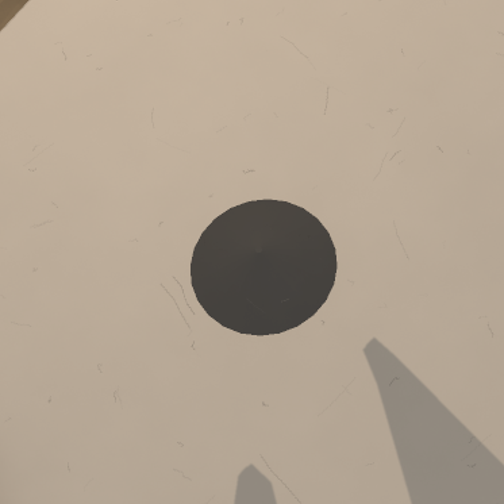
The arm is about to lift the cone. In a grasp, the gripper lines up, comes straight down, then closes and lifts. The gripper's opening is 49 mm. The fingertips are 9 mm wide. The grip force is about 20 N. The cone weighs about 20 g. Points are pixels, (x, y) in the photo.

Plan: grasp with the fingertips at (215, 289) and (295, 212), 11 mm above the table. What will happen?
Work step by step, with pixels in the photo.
Way in: clear.
The fingers overlap it by 8 mm from their tips.
They meet a corner or a slope.
That's too steep for friction to hold.
Answer: It slips out of the fingers as they lift.
